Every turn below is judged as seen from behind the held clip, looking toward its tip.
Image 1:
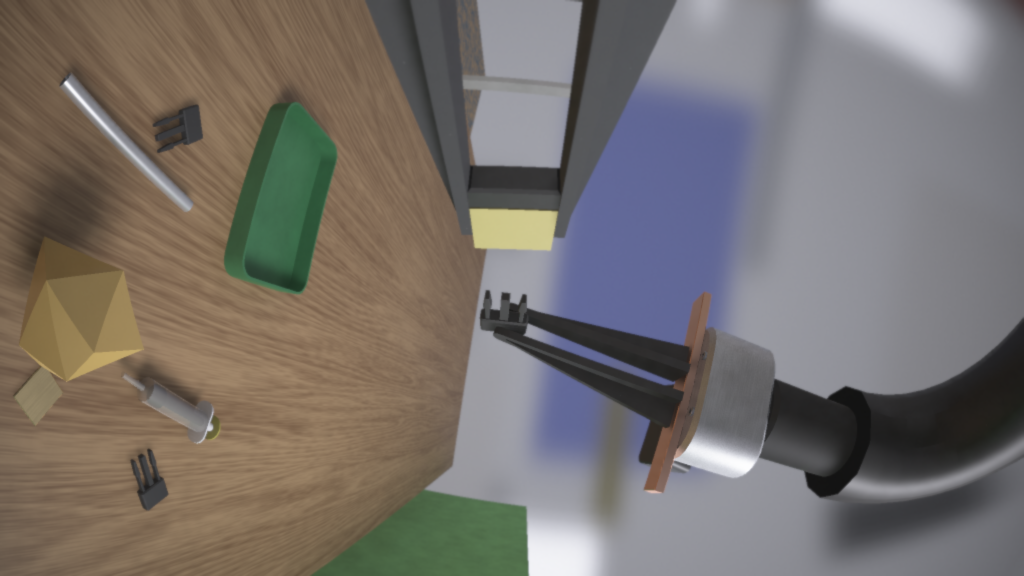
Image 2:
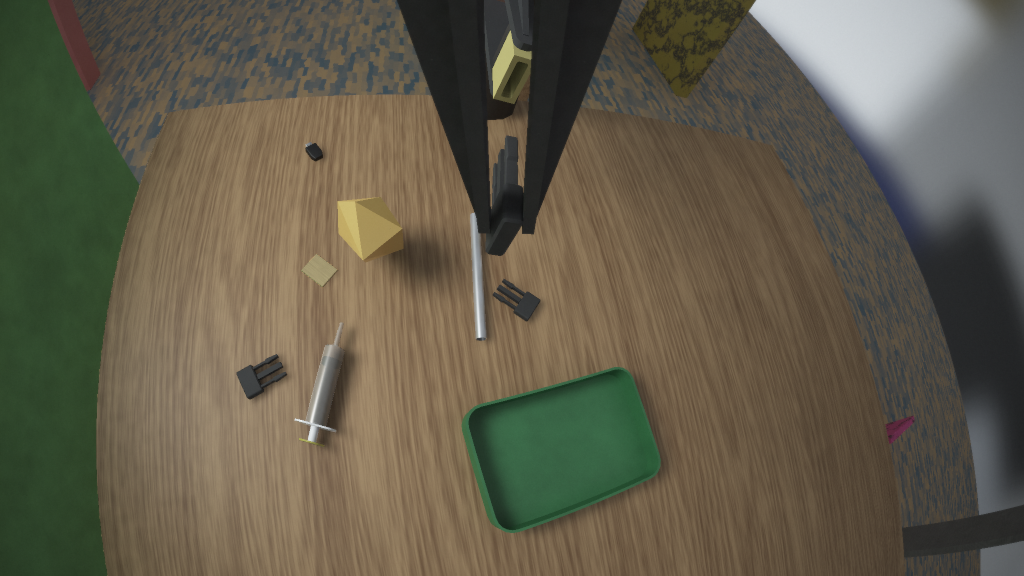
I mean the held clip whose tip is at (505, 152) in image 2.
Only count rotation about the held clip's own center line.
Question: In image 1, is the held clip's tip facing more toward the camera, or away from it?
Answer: toward
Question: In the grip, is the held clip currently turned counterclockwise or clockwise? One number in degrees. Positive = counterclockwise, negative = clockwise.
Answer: -16
